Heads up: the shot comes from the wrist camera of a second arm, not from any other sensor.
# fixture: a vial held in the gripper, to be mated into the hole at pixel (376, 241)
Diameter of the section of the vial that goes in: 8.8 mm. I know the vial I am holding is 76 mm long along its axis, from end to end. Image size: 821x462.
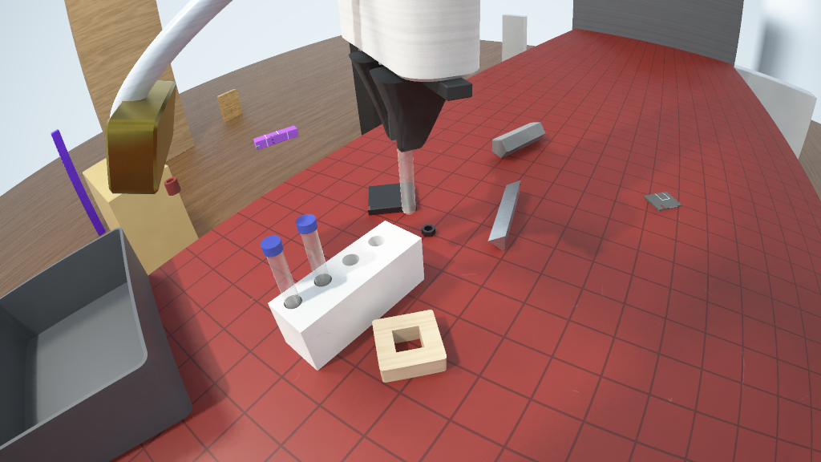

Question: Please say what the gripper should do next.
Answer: Swing the vial's top 3° farther from the camera, pivoting on its leading end. Shift the vial 22.8 mm left and 12.7 mm closer to the camera. Then guide it straight in.
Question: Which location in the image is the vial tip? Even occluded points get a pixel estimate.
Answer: (409, 213)
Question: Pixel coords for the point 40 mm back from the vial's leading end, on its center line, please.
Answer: (405, 158)
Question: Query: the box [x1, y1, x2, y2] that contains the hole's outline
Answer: [368, 235, 384, 246]
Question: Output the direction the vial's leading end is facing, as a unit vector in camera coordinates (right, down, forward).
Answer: [0.05, 0.77, 0.64]
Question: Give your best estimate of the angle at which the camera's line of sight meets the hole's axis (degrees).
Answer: 52°
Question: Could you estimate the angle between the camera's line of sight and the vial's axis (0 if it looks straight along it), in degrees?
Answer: 53°
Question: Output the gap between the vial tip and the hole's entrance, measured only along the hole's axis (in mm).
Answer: 9.3 mm
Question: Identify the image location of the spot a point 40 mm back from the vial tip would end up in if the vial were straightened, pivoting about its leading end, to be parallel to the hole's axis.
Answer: (404, 157)
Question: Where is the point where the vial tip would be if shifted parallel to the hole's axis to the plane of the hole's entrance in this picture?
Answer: (410, 224)
